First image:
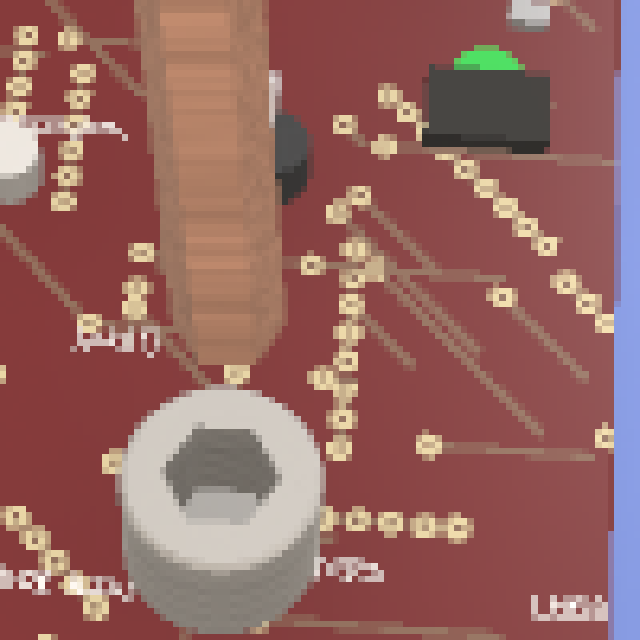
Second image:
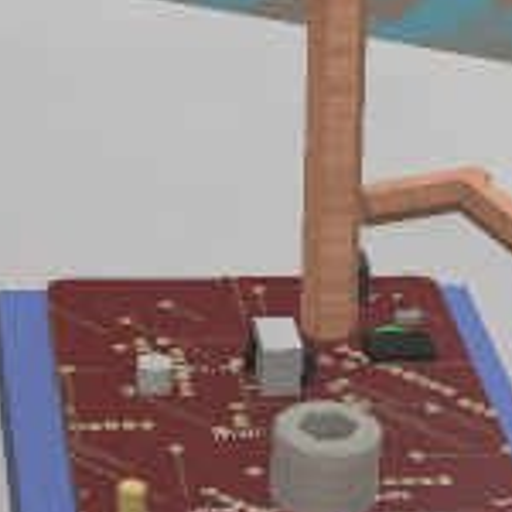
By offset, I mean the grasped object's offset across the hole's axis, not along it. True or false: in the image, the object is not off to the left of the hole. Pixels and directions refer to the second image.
False
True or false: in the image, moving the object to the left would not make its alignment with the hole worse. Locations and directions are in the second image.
False
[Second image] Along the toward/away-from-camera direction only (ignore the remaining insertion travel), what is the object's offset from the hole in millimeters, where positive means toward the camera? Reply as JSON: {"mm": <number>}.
{"mm": -5}
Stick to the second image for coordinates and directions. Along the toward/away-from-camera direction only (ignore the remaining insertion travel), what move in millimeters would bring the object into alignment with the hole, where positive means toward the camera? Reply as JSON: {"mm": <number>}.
{"mm": 5}
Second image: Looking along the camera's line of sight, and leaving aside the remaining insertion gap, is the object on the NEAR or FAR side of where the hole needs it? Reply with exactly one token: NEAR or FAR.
FAR
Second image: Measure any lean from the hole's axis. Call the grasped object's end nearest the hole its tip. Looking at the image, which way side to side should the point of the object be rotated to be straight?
Left
